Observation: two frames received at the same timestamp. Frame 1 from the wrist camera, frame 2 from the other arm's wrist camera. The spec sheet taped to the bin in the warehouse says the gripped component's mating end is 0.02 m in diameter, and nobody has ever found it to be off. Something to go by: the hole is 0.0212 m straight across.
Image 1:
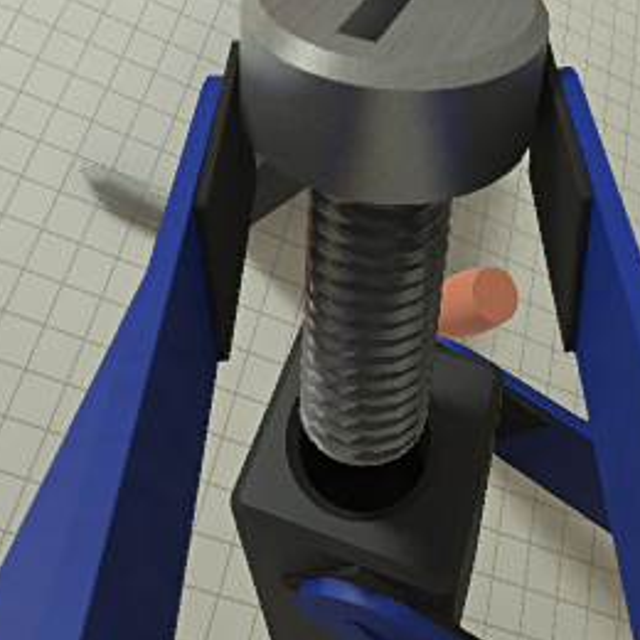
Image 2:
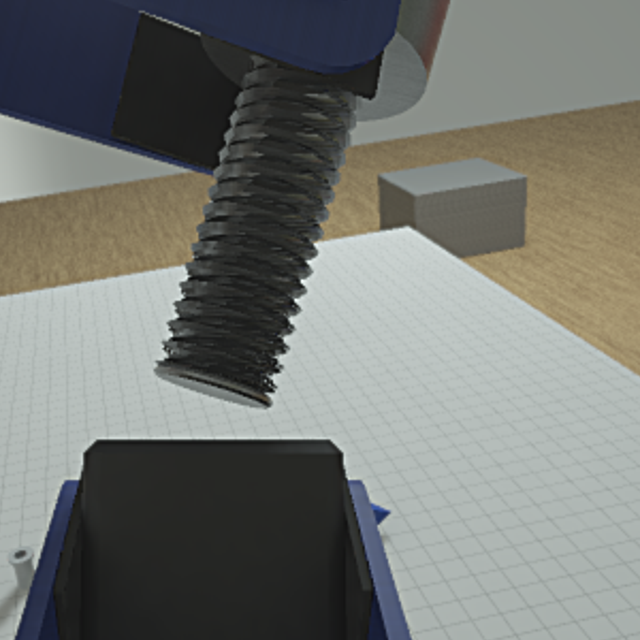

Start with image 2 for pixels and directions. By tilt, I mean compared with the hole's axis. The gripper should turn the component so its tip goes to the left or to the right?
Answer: So the tip goes to the right.

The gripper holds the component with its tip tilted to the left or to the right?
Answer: The tip is tilted to the left.

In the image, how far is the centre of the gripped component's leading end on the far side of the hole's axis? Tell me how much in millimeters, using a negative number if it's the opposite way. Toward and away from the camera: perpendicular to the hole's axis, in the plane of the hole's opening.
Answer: 0

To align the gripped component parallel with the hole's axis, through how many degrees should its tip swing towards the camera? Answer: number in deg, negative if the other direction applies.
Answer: -1

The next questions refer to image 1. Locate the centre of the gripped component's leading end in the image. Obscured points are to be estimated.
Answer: (363, 410)

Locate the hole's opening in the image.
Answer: (364, 433)

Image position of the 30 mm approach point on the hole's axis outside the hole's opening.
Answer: (360, 343)

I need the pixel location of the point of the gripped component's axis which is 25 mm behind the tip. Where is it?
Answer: (373, 287)

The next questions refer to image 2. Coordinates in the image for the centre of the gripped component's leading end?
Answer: (211, 391)

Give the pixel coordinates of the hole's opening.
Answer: (209, 441)

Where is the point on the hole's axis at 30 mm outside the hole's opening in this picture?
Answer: (210, 250)

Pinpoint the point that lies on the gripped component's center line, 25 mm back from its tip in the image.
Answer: (257, 241)

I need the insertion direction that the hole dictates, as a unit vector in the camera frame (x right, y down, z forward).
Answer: [0.00, 0.99, -0.11]

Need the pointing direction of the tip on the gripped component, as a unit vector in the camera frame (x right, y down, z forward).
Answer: [-0.29, 0.95, -0.12]

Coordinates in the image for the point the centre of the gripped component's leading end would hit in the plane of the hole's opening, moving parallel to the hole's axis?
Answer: (211, 441)

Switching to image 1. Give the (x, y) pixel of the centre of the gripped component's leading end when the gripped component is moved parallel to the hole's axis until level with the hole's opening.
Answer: (364, 431)

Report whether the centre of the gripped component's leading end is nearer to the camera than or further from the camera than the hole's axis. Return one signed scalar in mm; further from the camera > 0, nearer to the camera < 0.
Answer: 0

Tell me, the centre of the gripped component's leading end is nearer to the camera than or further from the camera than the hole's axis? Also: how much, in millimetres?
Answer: 0 mm
